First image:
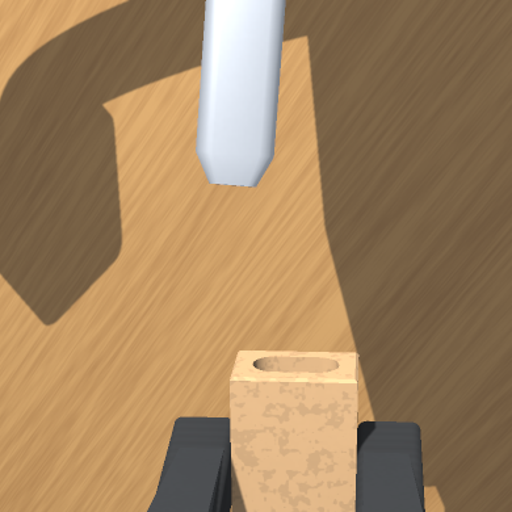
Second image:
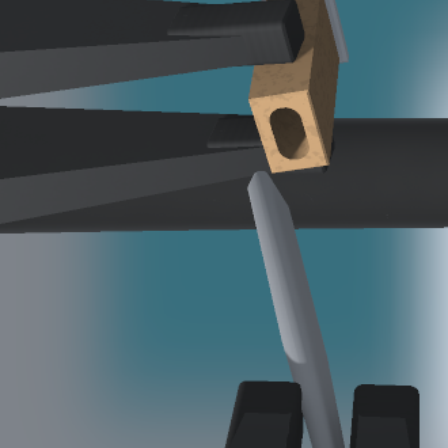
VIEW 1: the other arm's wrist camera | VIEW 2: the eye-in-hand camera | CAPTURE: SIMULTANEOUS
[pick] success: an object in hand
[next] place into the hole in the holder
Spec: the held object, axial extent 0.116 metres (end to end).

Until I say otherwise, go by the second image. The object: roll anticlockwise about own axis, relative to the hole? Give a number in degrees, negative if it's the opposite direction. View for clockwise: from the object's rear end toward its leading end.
11
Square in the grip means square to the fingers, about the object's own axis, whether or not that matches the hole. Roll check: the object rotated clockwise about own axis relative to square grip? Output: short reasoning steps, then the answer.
Across its leading end, its midline runs from (258, 187) to (272, 180)
Square in the fingers, that would run from (257, 185) to (272, 183)
So it's rolled about 22° anticlockwise
Answer: no
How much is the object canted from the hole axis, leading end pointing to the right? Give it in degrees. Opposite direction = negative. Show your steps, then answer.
Leading end at (265, 184)
50 mm back along its center line: (319, 411)
If it were straight, that would be at (230, 413)
The difference has a component of 88.2 px to the right
At about 7.26 px/mm, that's 88.2 / 7.26 = 12.1 mm
Its rear end leans asin(12.1 / 50) = 14° that way, so its leading end points to the left
Answer: -14
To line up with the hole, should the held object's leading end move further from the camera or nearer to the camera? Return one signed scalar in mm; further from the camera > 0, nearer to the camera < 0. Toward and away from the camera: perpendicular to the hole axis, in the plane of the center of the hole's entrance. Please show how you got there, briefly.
The second image: leading end at (265, 184), hole at (289, 134)
The first image: leading end at (232, 185), hole at (296, 364)
Let g be the gap along the axis, d the offset away from the second image's camera, and s the offset to the right in the second image
s ≈ -3.0 mm
In the second image it looks 8.7 mm out along the axis: 0.6 g + 0.8 d + 0.01 s = 8.7
In the first image it looks 23.4 mm out along the axis: 0.94 g - 0.14 d + 0.32 s = 23.4
Solving: g = 24.8 mm, d = -7.7 mm
Answer: 7.7
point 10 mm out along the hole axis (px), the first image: (296, 294)
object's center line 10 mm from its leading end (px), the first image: (238, 107)
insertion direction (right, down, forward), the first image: [0.00, 0.94, 0.34]
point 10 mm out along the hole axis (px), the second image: (284, 167)
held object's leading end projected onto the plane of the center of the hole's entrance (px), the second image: (278, 97)
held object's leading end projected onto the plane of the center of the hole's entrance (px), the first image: (235, 363)
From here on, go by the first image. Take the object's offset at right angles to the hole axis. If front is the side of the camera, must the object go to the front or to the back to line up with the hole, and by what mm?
To the front, 0.7 mm.
